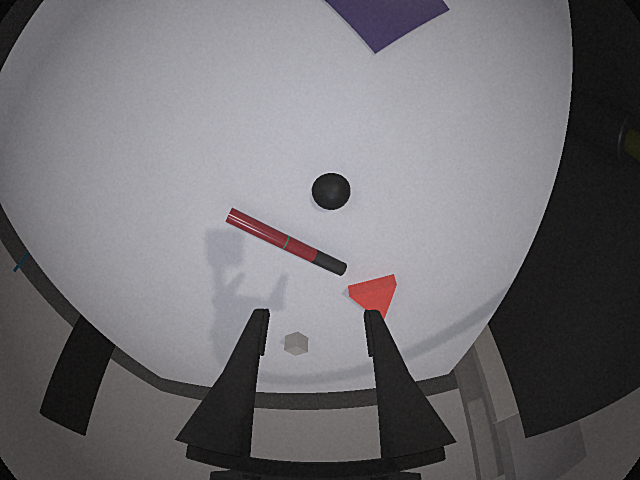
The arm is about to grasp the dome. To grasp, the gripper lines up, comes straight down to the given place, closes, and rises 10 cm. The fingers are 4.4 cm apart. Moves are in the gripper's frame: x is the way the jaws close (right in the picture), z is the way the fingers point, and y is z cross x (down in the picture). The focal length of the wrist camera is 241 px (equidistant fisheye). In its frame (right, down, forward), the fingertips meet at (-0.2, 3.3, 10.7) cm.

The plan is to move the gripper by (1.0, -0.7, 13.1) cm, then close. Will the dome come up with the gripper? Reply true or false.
false

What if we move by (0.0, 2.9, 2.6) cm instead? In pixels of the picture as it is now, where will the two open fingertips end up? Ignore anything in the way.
(281, 302) and (351, 303)

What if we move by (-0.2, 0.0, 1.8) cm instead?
(270, 282) and (355, 283)

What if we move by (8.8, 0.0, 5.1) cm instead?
(419, 243) and (472, 243)
